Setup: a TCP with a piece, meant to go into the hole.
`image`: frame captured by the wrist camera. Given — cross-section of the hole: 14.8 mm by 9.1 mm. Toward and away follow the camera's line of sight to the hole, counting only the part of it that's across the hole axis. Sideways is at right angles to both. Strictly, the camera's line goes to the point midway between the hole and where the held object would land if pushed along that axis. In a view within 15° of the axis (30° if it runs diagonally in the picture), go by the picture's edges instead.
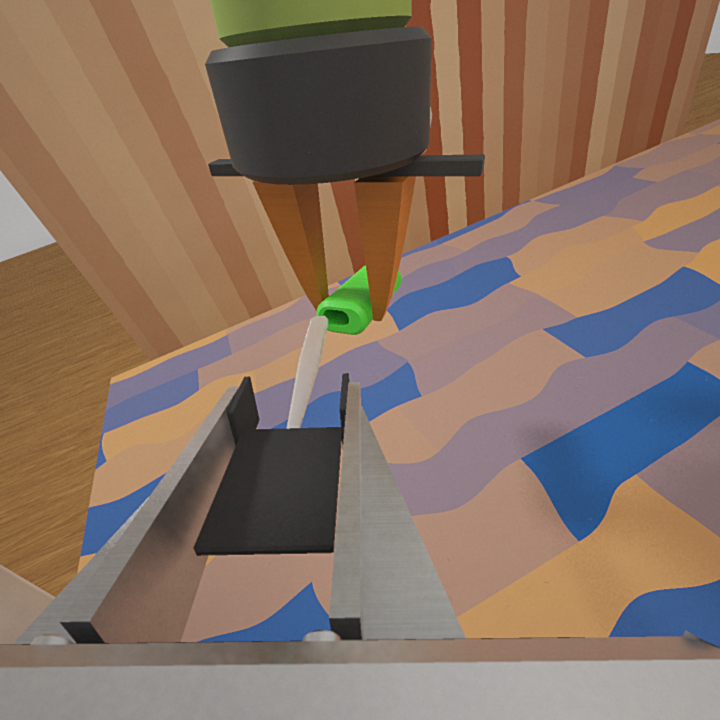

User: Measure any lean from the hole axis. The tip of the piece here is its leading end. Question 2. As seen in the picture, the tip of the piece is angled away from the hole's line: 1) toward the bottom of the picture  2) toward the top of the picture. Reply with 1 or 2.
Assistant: 2

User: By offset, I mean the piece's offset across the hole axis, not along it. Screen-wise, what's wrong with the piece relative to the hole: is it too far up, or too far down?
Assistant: It's too far up on the screen.

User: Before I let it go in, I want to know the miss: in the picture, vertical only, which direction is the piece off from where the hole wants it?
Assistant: Up

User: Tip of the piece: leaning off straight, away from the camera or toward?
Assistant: Away
